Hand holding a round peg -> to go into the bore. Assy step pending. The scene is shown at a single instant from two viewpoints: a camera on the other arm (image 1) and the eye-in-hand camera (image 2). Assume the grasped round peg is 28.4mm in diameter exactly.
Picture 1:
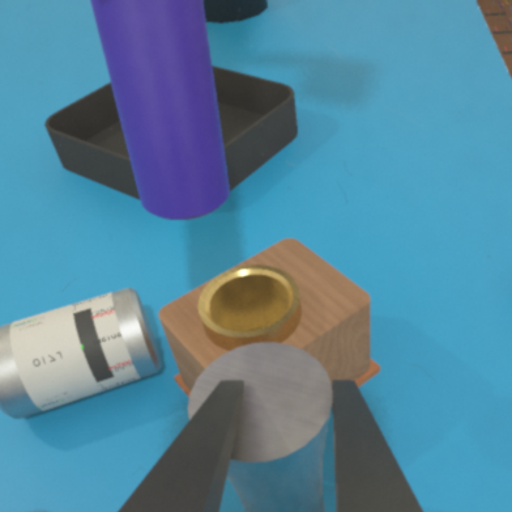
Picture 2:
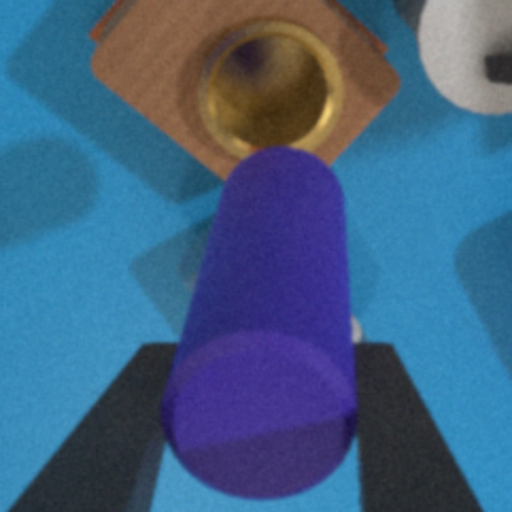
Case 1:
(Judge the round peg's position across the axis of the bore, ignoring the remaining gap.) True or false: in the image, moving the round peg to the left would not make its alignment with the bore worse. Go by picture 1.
False
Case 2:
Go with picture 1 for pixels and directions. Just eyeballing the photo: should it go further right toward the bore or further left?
It should go further right.
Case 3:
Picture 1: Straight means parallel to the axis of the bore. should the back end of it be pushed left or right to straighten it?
left
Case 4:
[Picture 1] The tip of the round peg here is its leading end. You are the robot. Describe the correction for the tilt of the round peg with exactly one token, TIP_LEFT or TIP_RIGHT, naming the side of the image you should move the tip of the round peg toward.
TIP_RIGHT
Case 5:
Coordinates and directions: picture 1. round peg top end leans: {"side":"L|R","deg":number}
{"side":"R","deg":4}
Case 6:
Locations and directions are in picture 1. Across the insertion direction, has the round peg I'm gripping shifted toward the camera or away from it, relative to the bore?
It has shifted away from the camera.
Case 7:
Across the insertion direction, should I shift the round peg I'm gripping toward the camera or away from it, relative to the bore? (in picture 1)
I should shift it toward the camera.
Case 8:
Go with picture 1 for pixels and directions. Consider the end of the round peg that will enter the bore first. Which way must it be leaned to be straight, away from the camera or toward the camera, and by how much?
Away from the camera, 6°
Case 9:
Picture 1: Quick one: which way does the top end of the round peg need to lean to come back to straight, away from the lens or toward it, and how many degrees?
Toward the lens, 6°
